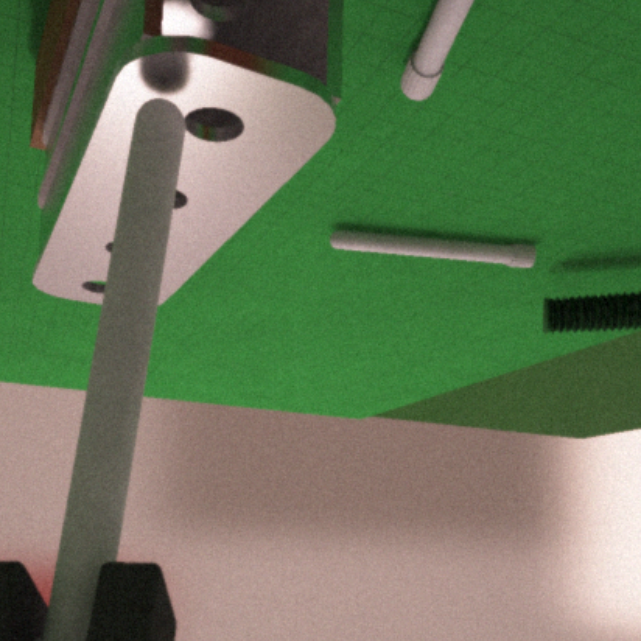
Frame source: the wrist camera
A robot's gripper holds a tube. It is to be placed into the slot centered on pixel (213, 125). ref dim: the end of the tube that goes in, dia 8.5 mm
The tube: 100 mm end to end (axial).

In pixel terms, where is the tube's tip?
(163, 104)
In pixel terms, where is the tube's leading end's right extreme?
(175, 106)
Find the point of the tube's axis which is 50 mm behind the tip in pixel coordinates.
(116, 385)
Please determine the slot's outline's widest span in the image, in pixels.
61 px
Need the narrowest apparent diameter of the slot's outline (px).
34 px
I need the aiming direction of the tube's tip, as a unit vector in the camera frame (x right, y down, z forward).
[0.12, -0.97, 0.20]
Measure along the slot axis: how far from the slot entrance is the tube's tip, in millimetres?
2 mm
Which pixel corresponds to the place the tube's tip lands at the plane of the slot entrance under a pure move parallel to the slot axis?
(164, 95)
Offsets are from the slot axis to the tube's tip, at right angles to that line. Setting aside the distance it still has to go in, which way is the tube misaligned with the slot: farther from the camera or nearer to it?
Nearer
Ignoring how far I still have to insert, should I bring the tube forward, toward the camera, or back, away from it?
I should bring it back.
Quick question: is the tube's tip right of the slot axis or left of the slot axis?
Left
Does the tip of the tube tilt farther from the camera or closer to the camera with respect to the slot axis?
Farther
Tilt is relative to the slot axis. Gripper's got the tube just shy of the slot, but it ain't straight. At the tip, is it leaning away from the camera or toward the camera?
Away
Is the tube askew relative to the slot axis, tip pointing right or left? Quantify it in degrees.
Right, 6 deg
